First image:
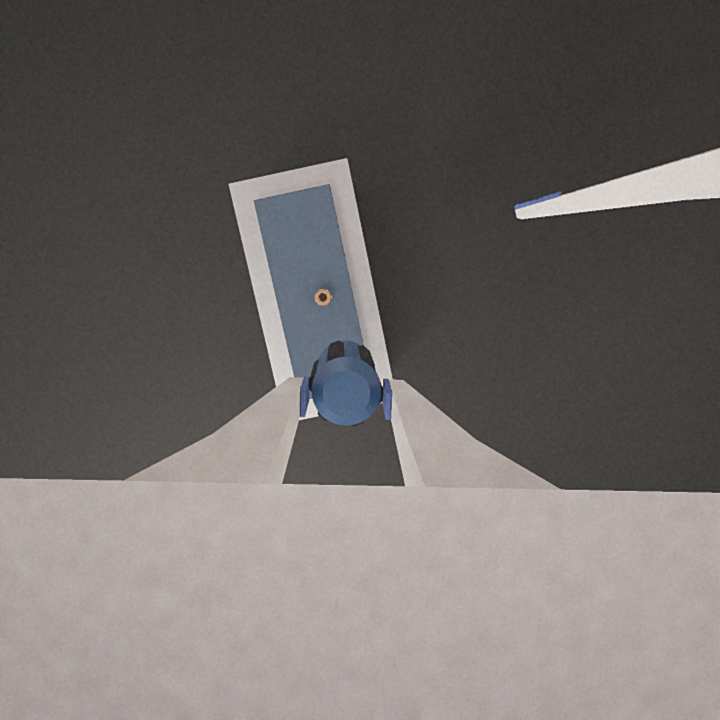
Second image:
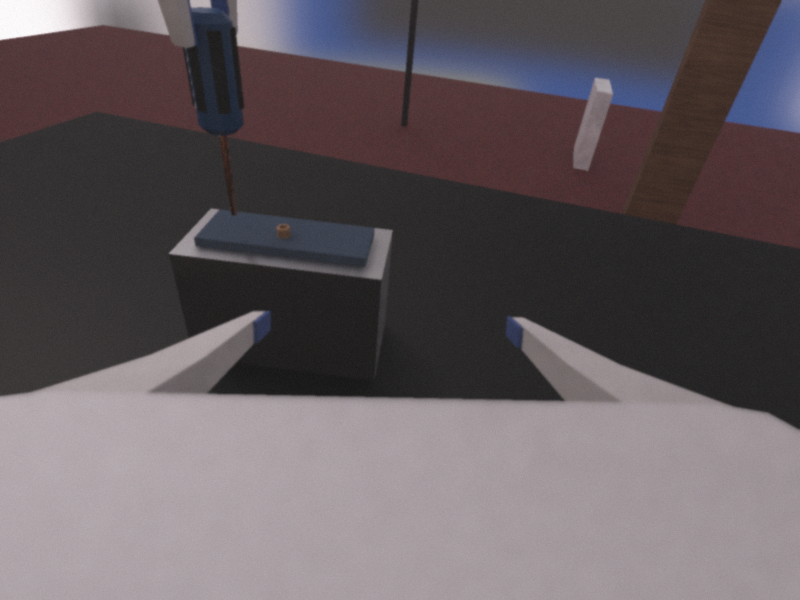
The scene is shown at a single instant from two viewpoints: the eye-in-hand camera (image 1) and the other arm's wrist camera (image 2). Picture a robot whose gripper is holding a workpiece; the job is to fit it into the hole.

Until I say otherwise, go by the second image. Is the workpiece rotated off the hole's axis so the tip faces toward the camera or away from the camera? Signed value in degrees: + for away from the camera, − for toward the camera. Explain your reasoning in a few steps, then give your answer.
Tip at [234, 214]
50 mm back along its center line: [218, 105]
If it were straight, that would be at [219, 104]
The difference has a component of 0.9 px toward the camera
At about 0.7 px/mm, that's 0.9 / 0.7 = 1.3 mm
Its back end leans asin(1.3 / 50) = 1° that way, so its tip points away from the camera
Answer: 1
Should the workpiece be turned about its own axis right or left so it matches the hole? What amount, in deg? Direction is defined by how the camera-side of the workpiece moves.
Unclear from this view: somewhere between 7 degrees left and 23 degrees right. I'd look again from closer, or from another side.
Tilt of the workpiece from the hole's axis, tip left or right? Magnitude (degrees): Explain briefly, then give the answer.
Tip at [234, 214]
50 mm back along its center line: [218, 105]
If it were straight, that would be at [219, 104]
The difference has a component of 0.6 px left
At about 2.58 px/mm, that's 0.6 / 2.58 = 0.2 mm
Its back end leans asin(0.2 / 50) = 0° that way
Answer: 0 degrees
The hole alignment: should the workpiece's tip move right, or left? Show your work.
Tip at [234, 214], hole at [283, 226]
Gap along the axis ≈ 5.8 mm
Pushed straight in, it lands at [235, 225]
Its miss has a component of 47.2 px left
Scale that way ≈ 2.15 px/mm
Offset = 47.2 / 2.15 = 22.0 mm
Answer: Right
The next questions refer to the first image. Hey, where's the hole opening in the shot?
[322, 297]
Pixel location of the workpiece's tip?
[344, 351]
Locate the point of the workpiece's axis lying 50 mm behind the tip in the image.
[345, 372]
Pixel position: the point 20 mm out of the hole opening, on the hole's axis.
[319, 300]
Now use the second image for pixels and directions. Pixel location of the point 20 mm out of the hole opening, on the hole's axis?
[280, 188]
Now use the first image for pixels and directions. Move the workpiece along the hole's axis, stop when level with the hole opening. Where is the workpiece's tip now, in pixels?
[344, 349]
